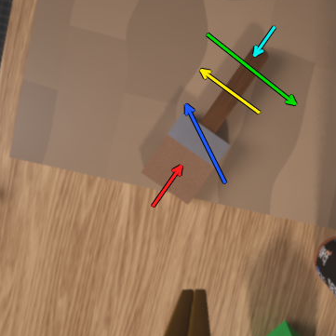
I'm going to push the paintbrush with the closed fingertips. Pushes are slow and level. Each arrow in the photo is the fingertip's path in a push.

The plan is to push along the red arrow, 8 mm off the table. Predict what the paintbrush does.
It slides along with almost no turn.
